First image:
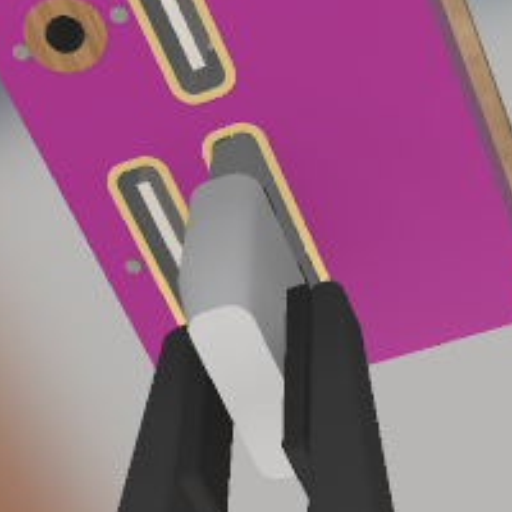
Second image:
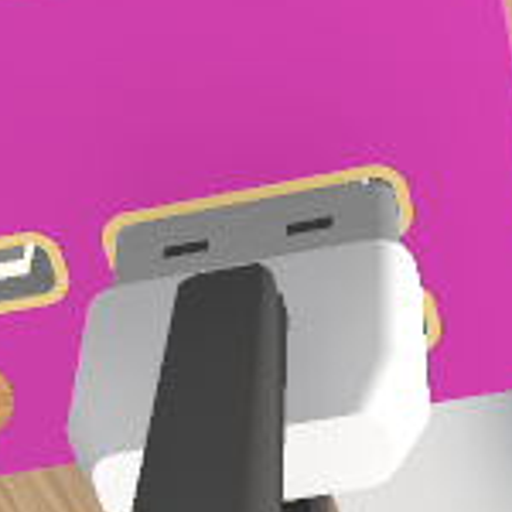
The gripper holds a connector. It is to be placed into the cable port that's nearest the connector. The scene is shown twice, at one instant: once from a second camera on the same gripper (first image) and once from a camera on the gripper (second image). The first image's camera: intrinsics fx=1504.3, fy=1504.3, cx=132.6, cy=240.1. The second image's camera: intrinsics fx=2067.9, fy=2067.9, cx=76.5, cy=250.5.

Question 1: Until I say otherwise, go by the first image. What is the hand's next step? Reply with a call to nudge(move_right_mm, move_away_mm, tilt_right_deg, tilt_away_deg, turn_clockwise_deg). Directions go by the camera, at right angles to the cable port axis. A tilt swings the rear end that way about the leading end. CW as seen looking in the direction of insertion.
nudge(0.1, -0.1, 0, 0, 0)
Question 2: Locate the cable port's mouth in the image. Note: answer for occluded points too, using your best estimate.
[268, 220]
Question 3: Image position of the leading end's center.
[267, 222]
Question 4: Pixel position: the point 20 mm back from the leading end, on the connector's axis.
[261, 317]
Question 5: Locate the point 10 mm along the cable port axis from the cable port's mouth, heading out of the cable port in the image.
[265, 265]
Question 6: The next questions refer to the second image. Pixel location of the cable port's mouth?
[255, 227]
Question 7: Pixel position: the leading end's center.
[256, 229]
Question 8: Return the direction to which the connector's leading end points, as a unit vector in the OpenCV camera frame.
[0.10, -0.54, 0.84]
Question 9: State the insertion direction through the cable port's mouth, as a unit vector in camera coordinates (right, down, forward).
[0.10, -0.53, 0.84]
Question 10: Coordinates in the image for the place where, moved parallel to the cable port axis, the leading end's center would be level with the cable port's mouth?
[256, 227]
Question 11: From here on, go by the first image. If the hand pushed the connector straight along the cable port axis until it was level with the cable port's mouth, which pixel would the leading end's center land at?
[267, 221]
